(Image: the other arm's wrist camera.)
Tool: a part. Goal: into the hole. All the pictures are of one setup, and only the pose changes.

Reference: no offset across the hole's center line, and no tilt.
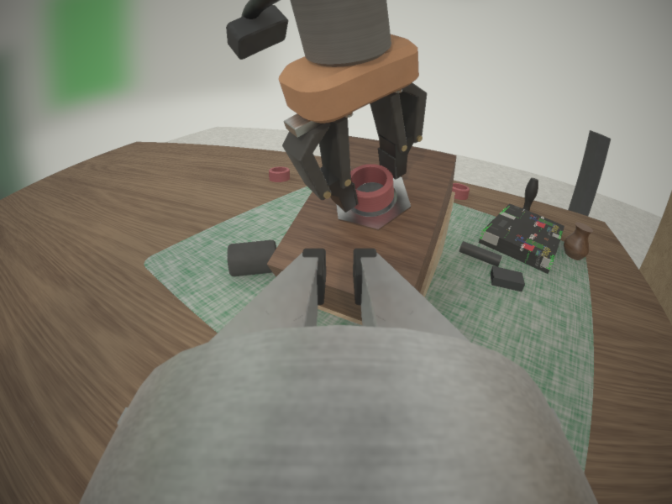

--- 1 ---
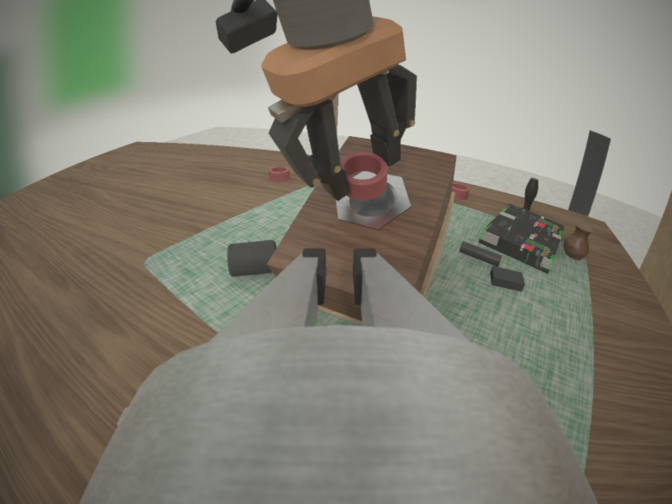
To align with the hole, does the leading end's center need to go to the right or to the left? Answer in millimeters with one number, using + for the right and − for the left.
4.4
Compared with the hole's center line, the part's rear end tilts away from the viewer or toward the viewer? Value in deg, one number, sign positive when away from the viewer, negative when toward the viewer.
0
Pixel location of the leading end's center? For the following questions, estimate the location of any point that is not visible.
x=363, y=183

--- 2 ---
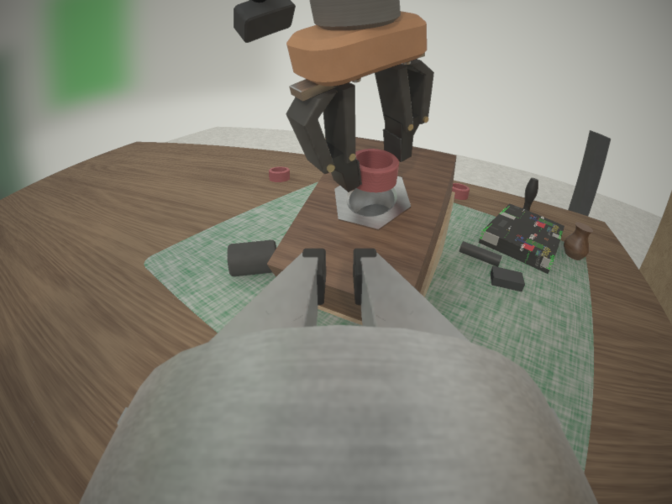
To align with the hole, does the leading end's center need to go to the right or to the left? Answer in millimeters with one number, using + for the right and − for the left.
-2.8
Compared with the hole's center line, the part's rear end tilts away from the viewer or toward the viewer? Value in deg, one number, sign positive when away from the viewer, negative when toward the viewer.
11
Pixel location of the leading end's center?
x=372, y=179

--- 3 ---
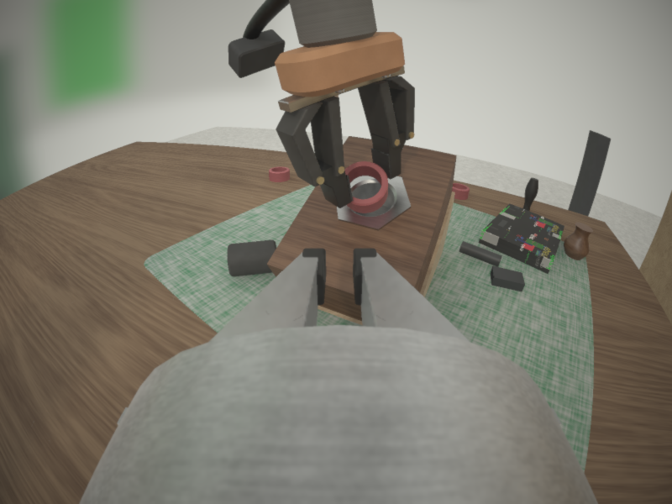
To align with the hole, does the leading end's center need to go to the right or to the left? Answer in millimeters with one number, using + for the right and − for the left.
4.2
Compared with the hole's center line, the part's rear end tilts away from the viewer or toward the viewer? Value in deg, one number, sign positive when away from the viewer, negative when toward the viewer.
-20
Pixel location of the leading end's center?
x=364, y=191
